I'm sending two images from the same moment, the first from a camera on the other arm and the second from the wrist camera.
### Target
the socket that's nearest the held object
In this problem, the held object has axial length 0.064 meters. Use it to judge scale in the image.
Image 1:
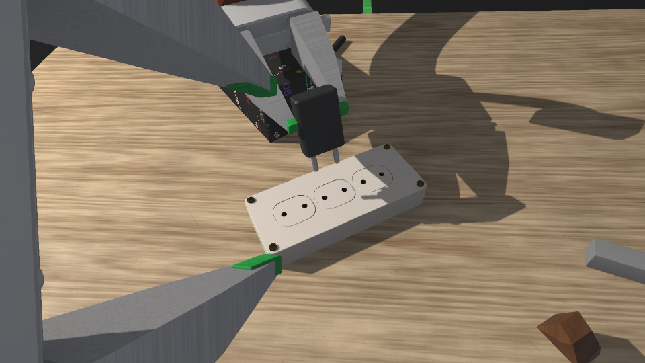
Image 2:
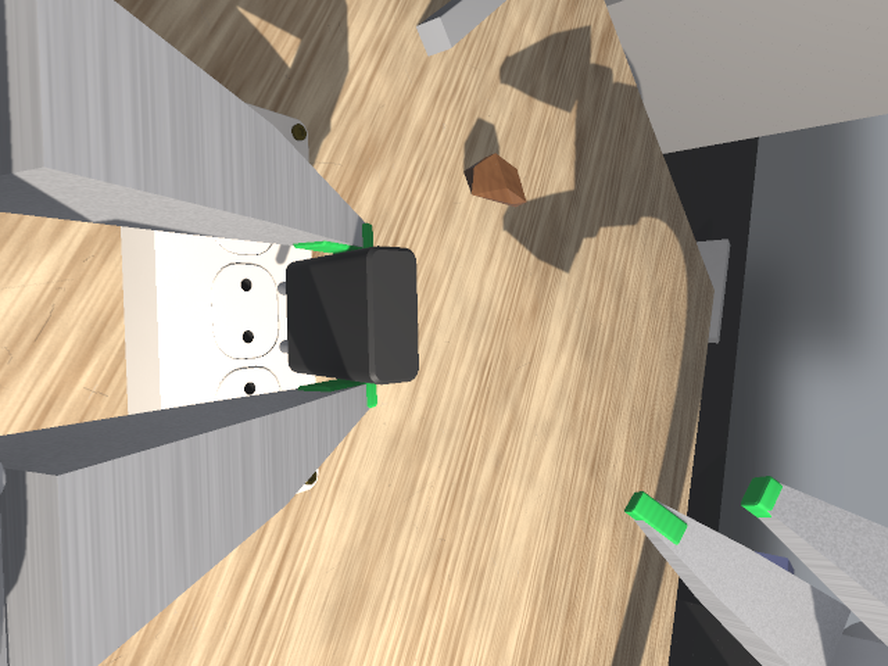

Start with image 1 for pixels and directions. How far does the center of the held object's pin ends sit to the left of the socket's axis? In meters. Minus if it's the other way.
0.0053
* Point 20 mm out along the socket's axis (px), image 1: (333,178)
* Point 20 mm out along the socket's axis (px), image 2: (282,309)

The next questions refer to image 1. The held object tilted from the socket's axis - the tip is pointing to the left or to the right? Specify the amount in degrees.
6° right

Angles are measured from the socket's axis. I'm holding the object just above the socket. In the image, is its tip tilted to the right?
Yes

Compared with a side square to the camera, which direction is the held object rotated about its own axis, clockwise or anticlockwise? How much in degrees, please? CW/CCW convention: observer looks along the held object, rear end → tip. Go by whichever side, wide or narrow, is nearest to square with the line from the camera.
19° anticlockwise
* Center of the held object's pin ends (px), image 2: (283,317)
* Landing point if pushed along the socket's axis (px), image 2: (231,319)
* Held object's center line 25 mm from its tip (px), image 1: (321,139)
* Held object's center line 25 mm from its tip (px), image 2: (320,316)
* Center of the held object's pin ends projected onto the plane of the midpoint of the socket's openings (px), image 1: (328,189)
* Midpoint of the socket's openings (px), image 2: (247,310)

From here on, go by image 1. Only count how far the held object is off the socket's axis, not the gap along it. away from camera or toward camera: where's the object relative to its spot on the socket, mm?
away from camera, 4.8 mm
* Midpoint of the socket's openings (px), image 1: (334,193)
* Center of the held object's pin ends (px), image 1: (326,166)
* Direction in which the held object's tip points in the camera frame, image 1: [0.16, 0.80, 0.58]

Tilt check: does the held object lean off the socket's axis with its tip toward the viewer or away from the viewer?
Toward

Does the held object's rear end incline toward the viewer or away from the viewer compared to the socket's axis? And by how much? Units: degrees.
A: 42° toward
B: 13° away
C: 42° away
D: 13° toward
B
